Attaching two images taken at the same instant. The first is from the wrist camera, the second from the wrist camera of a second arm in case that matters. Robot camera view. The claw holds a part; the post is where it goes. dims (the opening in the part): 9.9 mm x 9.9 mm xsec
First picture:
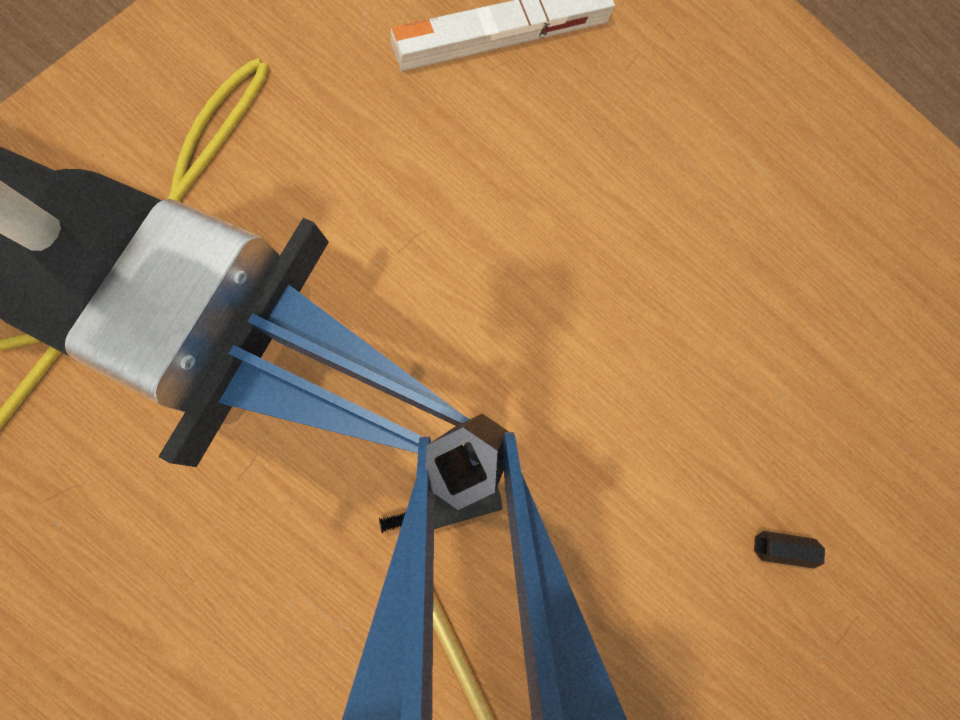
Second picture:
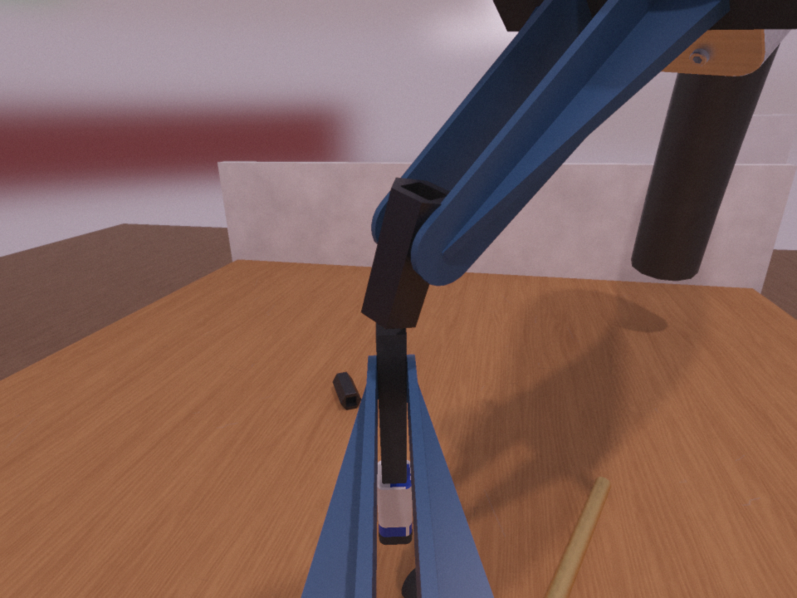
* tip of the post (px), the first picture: (480, 446)
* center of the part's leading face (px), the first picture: (480, 445)
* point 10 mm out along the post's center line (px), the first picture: (479, 443)
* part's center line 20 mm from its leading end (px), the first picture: (471, 455)
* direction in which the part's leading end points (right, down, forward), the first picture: [0.12, 0.01, 0.99]
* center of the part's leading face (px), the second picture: (390, 312)
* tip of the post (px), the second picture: (390, 326)
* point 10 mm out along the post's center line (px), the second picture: (390, 298)
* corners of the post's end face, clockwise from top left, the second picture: (375, 317), (405, 317), (406, 334), (375, 335)
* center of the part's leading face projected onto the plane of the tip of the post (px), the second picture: (390, 325)
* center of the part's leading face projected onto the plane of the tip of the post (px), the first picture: (480, 446)
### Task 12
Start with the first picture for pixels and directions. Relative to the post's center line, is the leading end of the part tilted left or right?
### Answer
right
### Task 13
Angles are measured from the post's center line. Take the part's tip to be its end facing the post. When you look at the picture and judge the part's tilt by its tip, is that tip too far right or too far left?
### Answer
The tip is too far right.
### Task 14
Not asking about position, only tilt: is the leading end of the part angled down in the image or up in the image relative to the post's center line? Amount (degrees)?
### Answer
13° up
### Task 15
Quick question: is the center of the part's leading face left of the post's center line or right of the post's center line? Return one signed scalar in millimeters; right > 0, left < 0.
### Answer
0
